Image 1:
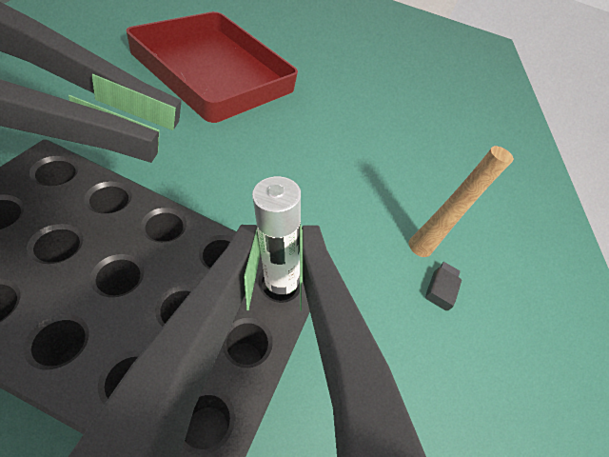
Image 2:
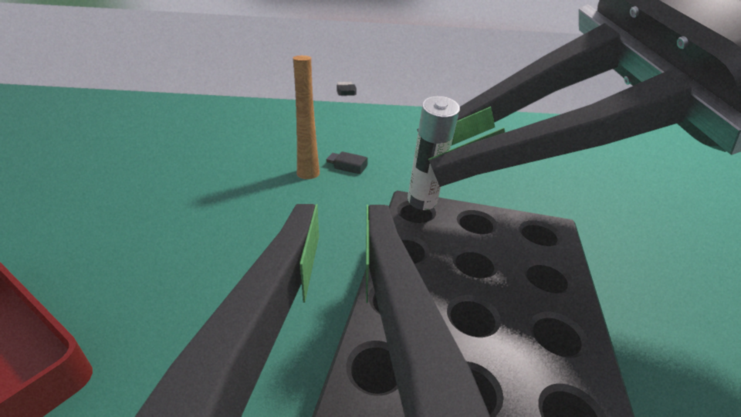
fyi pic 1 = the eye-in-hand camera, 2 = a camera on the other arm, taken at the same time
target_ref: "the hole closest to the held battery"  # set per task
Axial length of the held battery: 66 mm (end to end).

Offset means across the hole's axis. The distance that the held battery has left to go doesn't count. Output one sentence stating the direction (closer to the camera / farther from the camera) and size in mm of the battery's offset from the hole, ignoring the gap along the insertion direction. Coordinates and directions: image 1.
The battery is 2.6 mm closer to the camera.
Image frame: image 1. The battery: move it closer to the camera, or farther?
Farther
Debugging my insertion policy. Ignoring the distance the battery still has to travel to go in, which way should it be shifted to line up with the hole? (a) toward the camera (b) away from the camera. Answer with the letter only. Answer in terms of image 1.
b
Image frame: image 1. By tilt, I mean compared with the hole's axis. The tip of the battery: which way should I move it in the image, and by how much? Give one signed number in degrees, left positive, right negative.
11°
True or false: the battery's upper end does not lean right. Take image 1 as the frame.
true
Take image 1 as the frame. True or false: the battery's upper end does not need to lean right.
false
